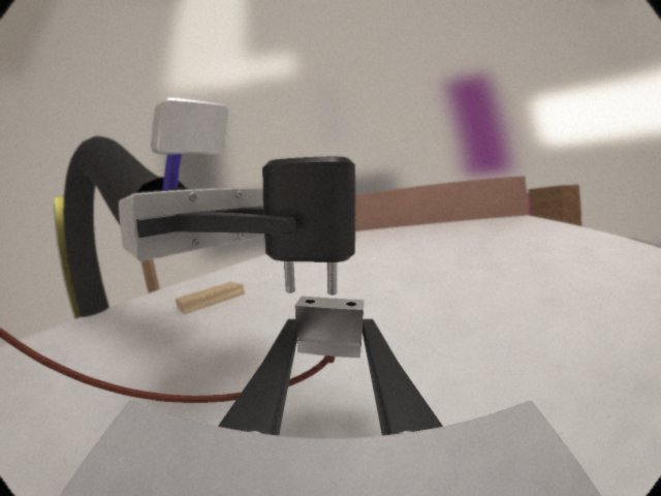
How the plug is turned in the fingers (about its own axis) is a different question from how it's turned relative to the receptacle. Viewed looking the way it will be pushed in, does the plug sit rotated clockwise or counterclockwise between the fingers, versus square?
counterclockwise

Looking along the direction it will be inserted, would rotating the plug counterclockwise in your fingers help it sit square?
No

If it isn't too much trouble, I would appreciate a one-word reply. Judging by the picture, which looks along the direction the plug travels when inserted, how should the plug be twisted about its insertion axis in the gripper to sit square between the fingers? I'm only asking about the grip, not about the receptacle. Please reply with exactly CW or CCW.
CW

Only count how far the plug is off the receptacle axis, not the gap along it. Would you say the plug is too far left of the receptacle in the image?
Yes

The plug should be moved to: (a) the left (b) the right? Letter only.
b

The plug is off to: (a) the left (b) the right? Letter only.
a
